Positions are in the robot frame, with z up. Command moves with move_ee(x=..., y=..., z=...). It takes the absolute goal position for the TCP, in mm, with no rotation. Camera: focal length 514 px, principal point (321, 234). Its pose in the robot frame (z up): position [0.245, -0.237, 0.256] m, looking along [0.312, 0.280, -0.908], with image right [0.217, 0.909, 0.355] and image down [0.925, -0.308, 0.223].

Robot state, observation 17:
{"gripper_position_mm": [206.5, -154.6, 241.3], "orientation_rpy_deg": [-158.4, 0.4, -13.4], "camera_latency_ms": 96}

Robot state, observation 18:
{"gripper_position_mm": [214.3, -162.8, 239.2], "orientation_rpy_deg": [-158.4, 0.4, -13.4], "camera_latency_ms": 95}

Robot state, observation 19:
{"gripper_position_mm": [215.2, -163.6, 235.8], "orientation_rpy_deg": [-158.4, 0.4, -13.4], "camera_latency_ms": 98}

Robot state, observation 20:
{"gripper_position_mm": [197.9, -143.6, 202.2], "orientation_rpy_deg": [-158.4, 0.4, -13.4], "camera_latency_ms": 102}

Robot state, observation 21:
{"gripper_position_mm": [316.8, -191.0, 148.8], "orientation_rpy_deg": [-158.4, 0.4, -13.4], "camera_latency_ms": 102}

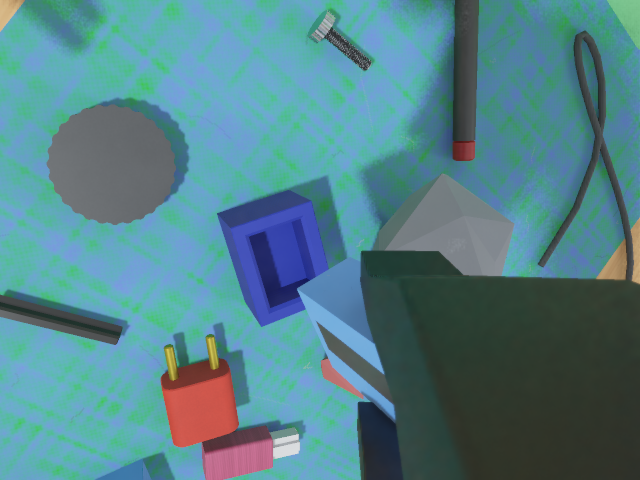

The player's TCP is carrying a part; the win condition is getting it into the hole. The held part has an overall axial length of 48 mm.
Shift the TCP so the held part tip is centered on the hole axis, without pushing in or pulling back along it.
move_ee(x=323.0, y=-188.3, z=148.8)
